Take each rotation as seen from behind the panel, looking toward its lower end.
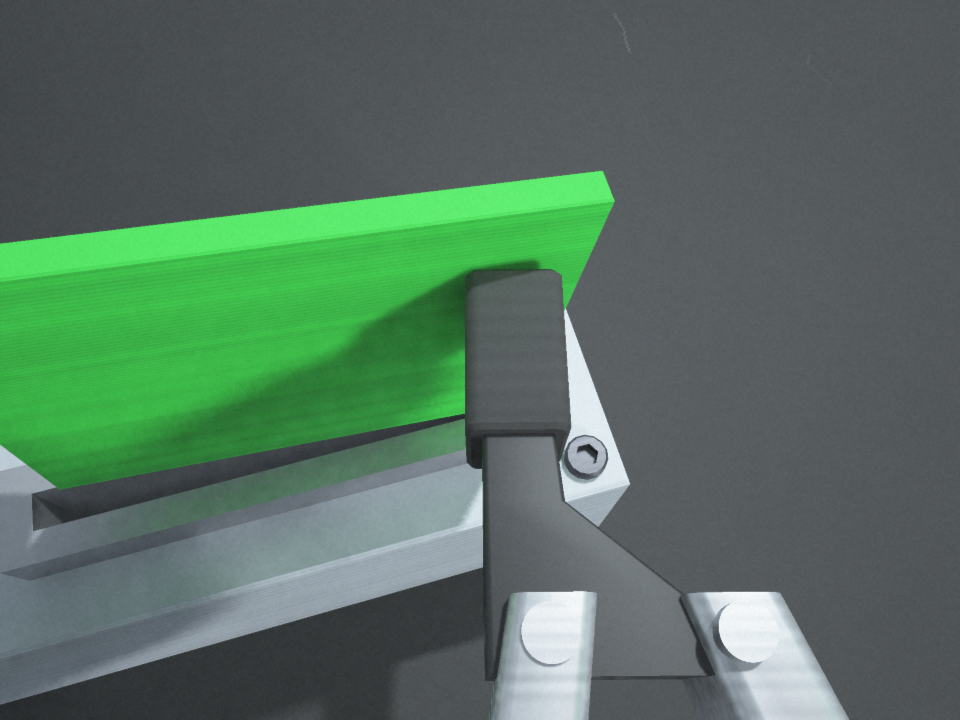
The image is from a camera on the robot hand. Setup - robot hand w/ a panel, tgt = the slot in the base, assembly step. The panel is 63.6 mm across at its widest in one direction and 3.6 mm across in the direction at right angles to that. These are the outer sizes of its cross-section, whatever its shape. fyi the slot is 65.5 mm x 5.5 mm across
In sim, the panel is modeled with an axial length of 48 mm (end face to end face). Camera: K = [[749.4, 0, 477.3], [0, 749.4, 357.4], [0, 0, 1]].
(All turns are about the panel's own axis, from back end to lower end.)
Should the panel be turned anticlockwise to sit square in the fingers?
no
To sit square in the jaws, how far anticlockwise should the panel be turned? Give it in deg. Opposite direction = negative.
-14
